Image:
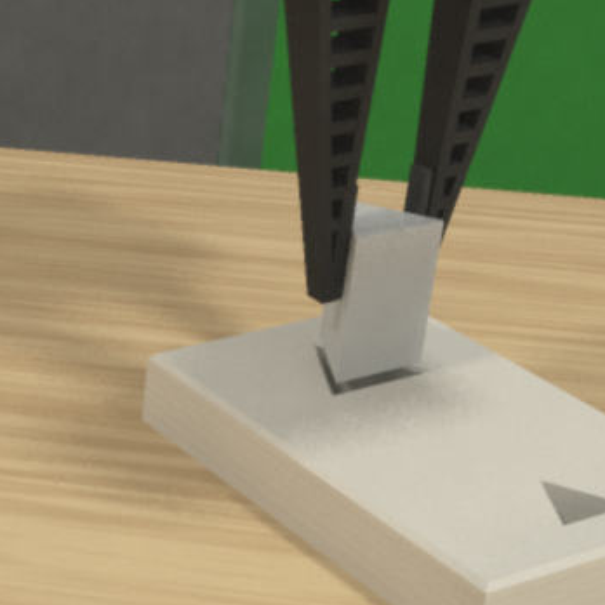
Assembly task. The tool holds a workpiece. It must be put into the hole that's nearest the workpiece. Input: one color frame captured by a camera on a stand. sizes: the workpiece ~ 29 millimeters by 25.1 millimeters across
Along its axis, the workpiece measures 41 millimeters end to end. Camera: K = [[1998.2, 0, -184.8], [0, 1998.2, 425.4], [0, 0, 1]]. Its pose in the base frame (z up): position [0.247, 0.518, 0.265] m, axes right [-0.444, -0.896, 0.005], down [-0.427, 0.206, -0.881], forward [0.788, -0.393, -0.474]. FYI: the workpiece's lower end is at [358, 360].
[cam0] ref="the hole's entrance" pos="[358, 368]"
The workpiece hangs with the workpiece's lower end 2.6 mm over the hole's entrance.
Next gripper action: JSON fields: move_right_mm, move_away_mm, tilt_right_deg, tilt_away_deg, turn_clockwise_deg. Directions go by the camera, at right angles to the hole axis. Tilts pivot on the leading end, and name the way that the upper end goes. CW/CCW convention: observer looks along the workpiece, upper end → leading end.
{"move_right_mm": 0.2, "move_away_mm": 0.4, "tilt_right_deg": 0, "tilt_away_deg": 0, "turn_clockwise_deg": 0}

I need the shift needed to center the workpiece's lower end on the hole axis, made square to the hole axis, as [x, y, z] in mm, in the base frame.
[0.1, -0.4, 0.0]

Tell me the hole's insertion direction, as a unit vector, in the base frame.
[0.00, 0.00, -1.00]
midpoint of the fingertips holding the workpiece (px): [367, 287]
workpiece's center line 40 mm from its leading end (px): [378, 224]
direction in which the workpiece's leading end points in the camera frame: [0.00, 0.88, 0.47]
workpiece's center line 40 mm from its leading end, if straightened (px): [379, 224]
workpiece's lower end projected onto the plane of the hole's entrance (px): [357, 368]
